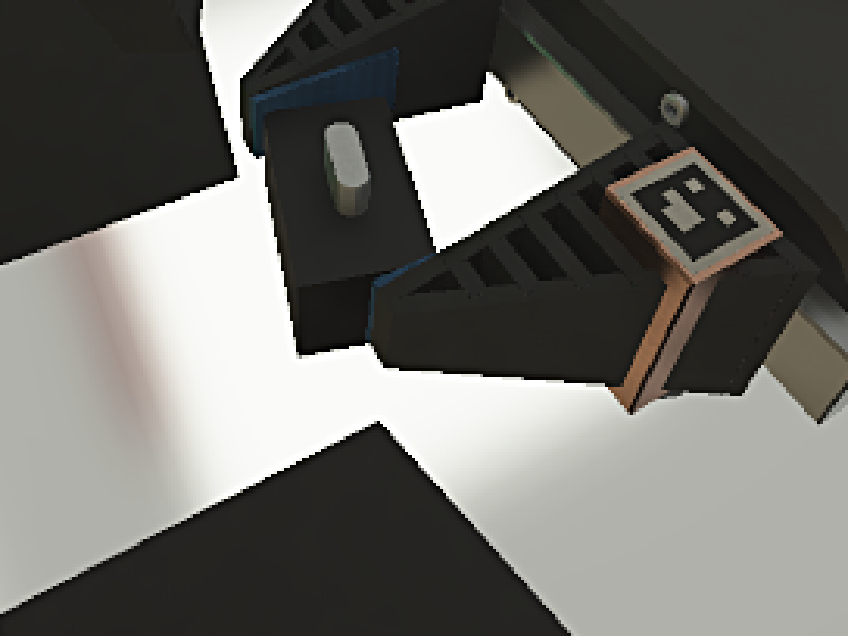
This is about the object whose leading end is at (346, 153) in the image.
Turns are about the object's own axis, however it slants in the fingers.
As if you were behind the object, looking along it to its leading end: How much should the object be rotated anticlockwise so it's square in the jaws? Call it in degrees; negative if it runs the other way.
-17
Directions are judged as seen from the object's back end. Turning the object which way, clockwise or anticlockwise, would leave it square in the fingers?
Clockwise
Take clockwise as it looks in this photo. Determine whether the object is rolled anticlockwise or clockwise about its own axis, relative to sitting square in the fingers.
Clockwise
